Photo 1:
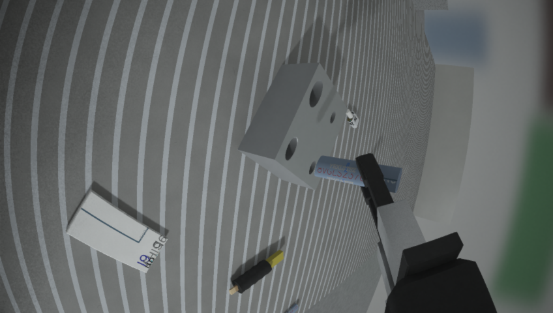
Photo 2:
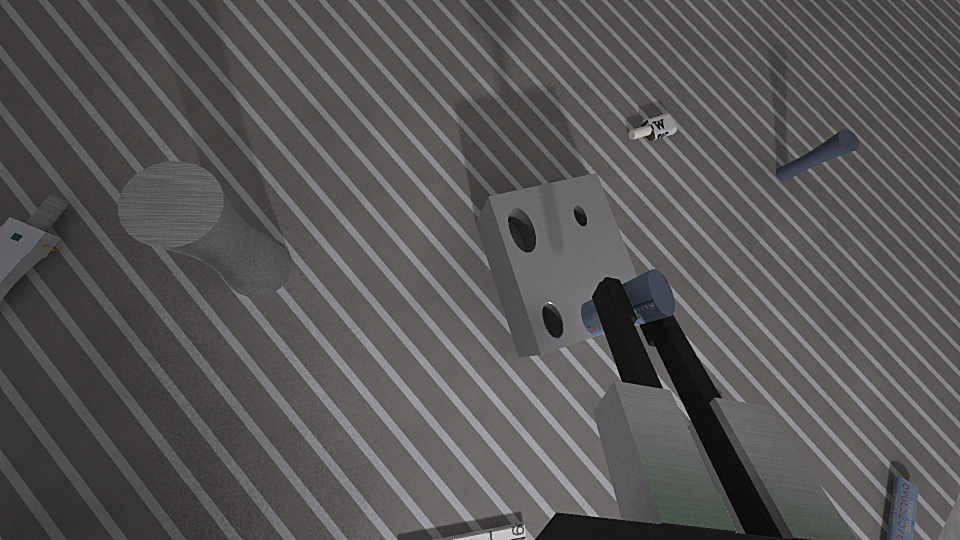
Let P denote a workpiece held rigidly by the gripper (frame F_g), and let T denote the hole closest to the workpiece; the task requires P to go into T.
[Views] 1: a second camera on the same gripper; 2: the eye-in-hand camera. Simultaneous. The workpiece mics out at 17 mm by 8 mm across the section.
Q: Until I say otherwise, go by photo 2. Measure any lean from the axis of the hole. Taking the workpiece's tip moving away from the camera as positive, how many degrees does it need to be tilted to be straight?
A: -2°

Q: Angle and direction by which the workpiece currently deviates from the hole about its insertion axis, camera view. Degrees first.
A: 3° clockwise

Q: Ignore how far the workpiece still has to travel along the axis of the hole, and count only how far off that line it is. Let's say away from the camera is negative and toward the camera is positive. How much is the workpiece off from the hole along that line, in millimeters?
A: -9.1 mm

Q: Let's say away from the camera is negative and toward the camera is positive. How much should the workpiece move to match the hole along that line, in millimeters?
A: +9.1 mm

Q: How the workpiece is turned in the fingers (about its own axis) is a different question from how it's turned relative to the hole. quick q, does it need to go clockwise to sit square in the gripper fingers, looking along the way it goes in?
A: yes

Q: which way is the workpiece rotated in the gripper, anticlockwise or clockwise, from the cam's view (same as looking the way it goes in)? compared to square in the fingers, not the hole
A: anticlockwise

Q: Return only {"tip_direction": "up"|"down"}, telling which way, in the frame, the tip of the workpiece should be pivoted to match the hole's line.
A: {"tip_direction": "up"}

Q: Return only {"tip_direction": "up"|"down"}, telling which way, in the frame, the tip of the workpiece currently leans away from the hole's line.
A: {"tip_direction": "down"}

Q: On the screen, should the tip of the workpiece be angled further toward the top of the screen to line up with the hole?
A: Yes

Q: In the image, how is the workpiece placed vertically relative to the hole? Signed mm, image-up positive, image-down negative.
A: -5.2 mm

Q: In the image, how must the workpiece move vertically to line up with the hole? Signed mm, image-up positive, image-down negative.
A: +5.2 mm
